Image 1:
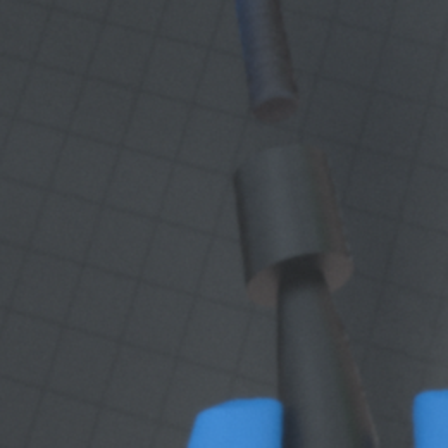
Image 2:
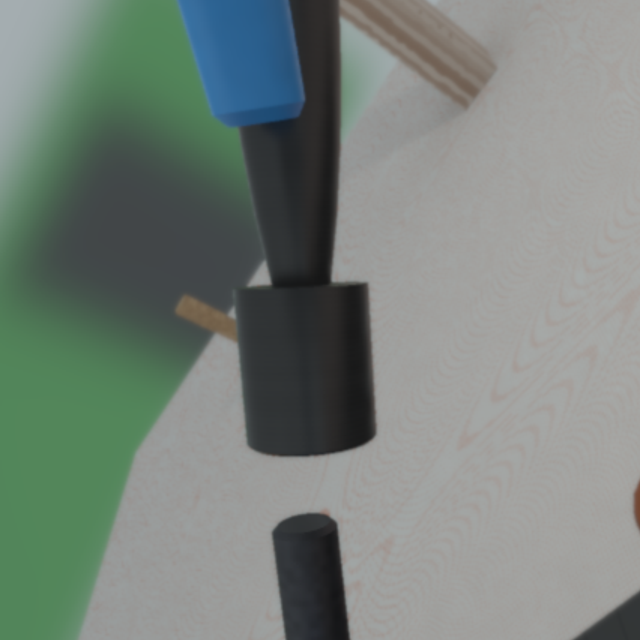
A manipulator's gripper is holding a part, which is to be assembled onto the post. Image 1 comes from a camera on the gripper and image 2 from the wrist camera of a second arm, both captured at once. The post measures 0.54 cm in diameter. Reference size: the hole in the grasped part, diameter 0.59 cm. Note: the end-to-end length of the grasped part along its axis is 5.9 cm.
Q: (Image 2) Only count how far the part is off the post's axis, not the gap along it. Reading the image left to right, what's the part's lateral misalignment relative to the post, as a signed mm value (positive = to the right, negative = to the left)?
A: +1.5 mm
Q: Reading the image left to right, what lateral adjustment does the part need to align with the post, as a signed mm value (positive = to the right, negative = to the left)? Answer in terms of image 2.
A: -1.5 mm
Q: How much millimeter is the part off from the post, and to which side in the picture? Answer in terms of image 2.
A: 1.5 mm to the right
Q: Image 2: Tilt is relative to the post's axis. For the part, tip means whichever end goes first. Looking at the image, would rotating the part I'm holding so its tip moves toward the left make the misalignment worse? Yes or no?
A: Yes
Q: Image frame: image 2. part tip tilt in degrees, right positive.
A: -2
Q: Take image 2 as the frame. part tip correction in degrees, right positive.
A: 2
